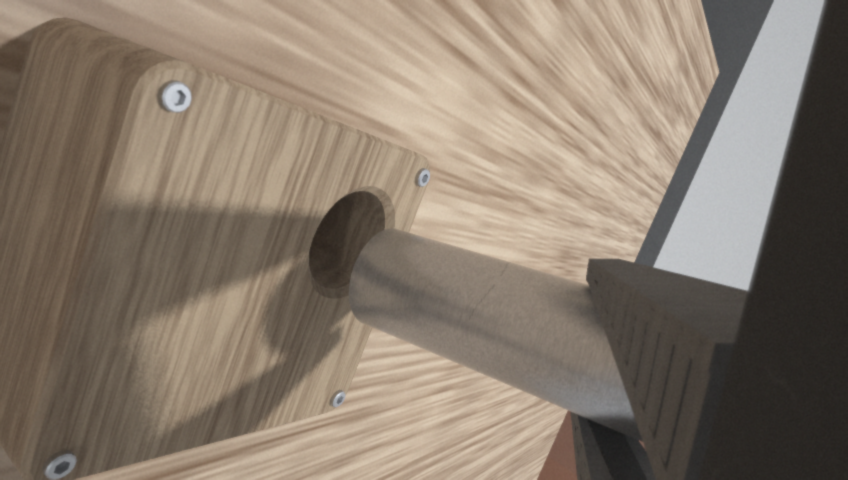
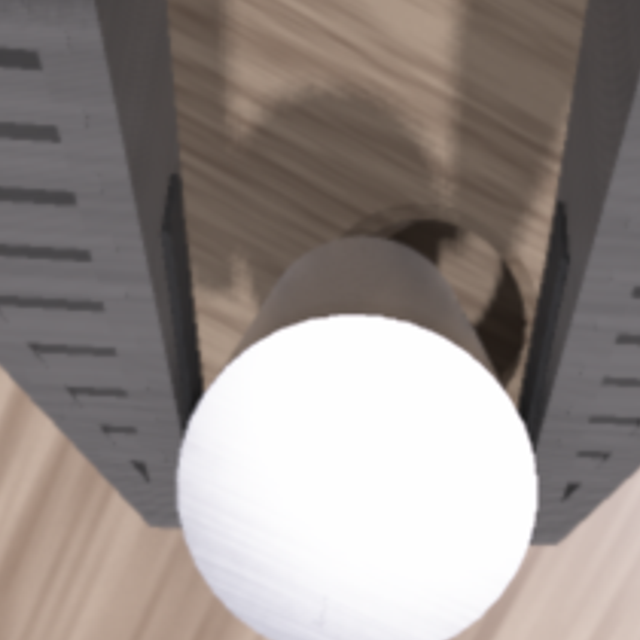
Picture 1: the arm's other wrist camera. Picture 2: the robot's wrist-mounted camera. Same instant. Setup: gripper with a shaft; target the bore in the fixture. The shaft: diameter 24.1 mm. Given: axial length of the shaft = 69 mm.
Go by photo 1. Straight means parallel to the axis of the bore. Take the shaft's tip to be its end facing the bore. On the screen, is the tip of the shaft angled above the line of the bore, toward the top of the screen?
No
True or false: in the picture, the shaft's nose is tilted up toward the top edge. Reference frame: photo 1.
False
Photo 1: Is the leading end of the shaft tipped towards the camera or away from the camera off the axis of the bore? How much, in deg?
away, 2.8 deg
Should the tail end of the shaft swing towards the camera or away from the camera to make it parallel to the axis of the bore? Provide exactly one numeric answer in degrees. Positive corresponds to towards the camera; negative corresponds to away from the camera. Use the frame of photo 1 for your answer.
-2.8
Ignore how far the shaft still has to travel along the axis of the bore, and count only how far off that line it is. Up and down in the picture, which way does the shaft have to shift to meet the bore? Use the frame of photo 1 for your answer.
Up
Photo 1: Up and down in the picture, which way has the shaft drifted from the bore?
Down
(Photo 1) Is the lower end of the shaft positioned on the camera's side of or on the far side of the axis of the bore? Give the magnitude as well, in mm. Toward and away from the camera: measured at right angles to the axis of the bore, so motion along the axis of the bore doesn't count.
far side, 4.7 mm
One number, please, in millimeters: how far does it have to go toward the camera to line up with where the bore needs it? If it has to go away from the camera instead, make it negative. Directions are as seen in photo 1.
+4.7 mm
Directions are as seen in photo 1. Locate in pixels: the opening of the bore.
(354, 243)
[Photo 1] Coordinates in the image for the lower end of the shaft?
(383, 277)
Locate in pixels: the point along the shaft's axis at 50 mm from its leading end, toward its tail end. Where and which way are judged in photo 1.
(582, 347)
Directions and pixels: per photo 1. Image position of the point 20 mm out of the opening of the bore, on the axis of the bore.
(417, 277)
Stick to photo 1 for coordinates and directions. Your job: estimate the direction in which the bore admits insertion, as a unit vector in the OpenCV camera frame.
[-0.77, -0.38, 0.51]
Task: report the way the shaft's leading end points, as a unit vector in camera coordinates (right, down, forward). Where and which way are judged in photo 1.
[-0.81, -0.24, 0.54]
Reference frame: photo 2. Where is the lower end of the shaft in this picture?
(364, 342)
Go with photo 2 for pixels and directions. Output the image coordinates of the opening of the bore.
(422, 327)
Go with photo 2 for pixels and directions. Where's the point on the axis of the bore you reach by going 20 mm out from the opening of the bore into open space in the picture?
(403, 343)
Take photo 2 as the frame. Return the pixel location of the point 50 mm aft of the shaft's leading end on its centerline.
(361, 436)
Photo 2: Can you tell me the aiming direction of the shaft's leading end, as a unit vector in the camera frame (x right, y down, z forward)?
[-0.08, -0.35, 0.93]
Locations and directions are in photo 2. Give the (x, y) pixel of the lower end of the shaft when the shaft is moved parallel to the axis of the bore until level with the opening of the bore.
(374, 335)
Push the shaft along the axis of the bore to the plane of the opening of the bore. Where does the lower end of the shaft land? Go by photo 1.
(357, 262)
